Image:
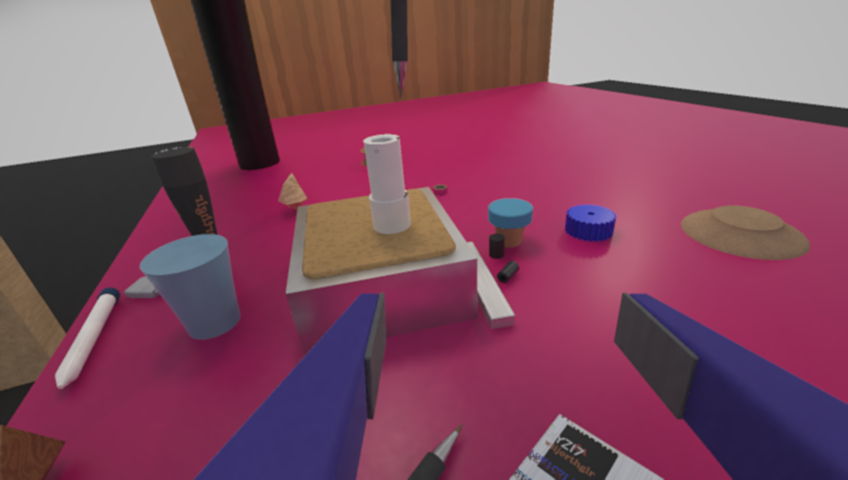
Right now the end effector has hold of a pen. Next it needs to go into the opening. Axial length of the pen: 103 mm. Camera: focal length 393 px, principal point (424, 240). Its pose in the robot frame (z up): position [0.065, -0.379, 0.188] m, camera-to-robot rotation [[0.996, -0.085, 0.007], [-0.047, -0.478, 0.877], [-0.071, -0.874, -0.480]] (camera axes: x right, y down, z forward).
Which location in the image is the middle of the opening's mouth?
(381, 139)

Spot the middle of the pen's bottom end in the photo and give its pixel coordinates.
(400, 97)

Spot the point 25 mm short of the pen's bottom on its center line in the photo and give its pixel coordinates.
(400, 59)

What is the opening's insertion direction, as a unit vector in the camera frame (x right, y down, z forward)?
[0.07, 0.87, 0.48]

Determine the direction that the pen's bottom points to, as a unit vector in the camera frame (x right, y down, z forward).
[0.00, 0.91, 0.41]

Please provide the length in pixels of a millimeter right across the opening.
1.5

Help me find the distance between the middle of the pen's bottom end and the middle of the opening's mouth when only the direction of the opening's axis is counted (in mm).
22

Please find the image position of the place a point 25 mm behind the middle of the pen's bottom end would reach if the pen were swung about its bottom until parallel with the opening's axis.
(397, 59)

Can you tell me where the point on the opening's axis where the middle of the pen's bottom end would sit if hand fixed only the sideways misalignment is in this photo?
(377, 105)

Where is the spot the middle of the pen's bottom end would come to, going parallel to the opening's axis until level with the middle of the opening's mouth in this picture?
(404, 129)

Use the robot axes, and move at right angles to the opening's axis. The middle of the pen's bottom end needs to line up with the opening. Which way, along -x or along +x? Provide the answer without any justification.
-x

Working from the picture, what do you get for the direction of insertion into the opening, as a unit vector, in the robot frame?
[0.00, 0.00, -1.00]

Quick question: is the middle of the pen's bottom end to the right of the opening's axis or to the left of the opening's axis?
right

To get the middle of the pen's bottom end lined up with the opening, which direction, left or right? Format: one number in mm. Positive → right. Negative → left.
-17

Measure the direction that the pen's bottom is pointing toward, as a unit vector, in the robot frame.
[-0.07, -0.08, -0.99]

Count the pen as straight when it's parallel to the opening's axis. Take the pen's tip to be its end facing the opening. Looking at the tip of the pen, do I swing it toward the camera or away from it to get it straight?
Away

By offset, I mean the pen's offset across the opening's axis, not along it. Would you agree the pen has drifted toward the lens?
No

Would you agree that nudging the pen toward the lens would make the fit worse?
No

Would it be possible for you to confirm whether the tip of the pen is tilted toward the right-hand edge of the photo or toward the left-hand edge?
It is tilted toward the left-hand edge.

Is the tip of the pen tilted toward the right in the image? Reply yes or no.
no

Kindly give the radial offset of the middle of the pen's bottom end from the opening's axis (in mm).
28
